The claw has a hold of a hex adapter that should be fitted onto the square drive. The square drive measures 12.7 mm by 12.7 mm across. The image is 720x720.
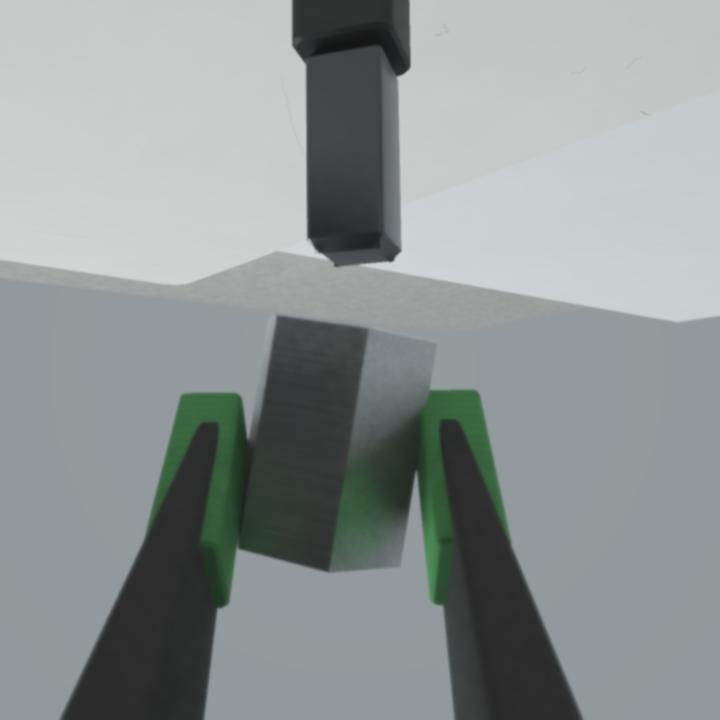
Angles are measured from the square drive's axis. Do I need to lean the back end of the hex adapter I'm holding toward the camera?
Yes.
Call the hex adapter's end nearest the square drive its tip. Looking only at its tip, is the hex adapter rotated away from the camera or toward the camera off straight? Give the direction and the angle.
Toward the camera, 6°
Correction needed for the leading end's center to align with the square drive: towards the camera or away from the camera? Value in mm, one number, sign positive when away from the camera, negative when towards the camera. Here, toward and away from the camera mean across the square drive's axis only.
4.2
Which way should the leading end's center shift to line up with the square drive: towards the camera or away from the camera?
away
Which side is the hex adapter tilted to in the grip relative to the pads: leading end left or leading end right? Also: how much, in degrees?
right, 10°
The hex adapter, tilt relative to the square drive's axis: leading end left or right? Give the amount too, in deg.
right, 10°
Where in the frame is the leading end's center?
[349, 328]
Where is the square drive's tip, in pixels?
[355, 258]
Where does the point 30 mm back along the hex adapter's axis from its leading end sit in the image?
[318, 521]
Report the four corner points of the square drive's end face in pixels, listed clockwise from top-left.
[313, 252], [378, 246], [395, 263], [335, 268]
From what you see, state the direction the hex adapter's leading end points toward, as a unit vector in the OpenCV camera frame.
[0.16, -0.99, 0.00]
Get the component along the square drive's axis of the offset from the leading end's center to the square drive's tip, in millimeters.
12.1 mm
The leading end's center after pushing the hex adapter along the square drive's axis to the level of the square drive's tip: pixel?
[349, 251]
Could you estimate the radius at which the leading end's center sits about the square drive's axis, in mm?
4.4 mm
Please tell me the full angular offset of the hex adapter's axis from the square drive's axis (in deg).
12°
